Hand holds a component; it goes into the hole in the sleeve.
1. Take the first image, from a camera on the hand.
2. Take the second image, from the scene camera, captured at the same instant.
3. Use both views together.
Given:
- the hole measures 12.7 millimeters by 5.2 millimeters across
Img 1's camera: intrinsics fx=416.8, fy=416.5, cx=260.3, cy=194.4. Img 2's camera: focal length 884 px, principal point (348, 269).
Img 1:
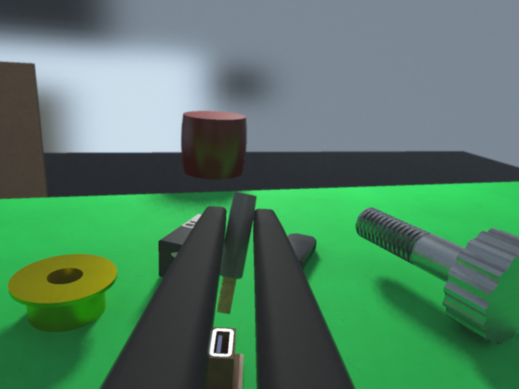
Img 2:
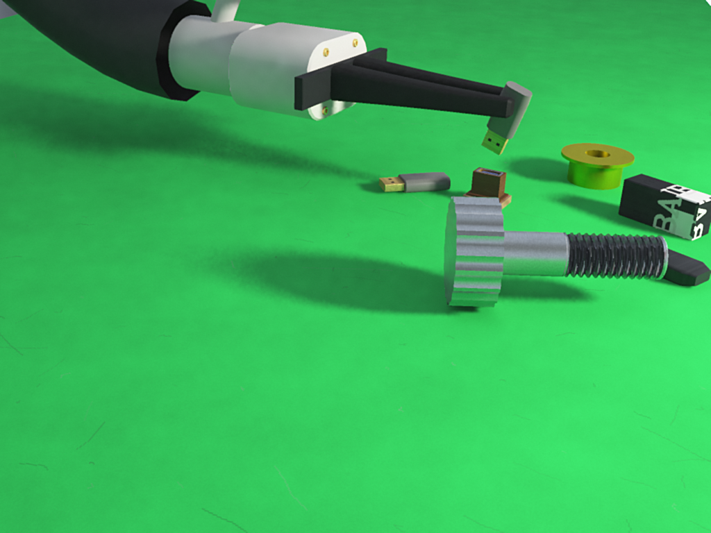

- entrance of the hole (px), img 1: (222, 342)
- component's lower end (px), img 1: (223, 309)
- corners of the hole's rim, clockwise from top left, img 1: (216, 330), (230, 331), (228, 354), (212, 353)
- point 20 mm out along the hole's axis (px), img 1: (224, 292)
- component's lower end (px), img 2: (491, 148)
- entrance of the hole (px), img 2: (489, 171)
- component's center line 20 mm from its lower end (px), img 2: (505, 119)
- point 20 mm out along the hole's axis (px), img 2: (493, 137)
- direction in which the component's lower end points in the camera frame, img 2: [-0.26, 0.71, 0.65]
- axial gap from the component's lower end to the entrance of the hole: 1.36 cm
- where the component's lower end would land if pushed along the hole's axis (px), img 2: (489, 171)
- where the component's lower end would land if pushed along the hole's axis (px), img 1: (222, 342)
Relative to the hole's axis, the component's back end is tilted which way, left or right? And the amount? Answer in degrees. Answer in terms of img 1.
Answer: 8° right
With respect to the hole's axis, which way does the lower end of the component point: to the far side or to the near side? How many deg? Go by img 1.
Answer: 20° to the near side
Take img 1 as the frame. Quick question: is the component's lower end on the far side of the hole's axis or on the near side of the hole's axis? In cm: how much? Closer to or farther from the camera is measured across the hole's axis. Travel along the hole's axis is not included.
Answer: 0.02 cm to the near side
